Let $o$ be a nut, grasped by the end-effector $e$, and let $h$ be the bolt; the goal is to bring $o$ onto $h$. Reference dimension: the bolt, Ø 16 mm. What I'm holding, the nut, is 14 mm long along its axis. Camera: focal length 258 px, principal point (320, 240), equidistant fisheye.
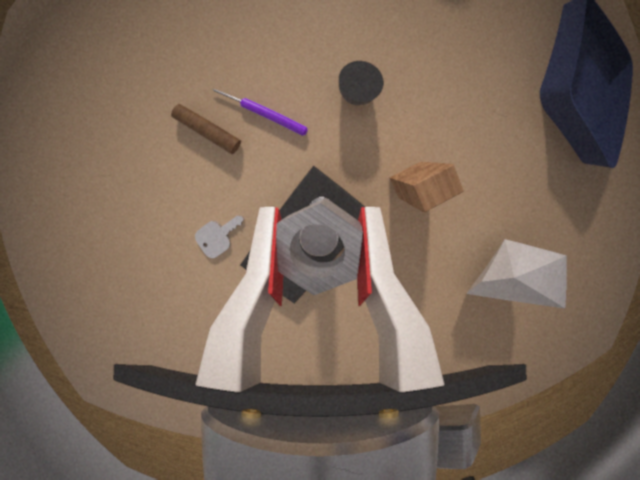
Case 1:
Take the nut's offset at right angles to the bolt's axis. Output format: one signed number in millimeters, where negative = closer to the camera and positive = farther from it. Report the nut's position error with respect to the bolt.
-3.3
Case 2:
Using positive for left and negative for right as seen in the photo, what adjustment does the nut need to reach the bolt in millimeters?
+1.5 mm
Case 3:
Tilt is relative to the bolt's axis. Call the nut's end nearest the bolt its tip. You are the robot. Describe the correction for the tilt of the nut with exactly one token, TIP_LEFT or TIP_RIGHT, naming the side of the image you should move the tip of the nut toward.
TIP_LEFT
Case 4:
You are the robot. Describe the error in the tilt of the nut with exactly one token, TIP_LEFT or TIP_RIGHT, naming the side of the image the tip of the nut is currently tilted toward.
TIP_RIGHT
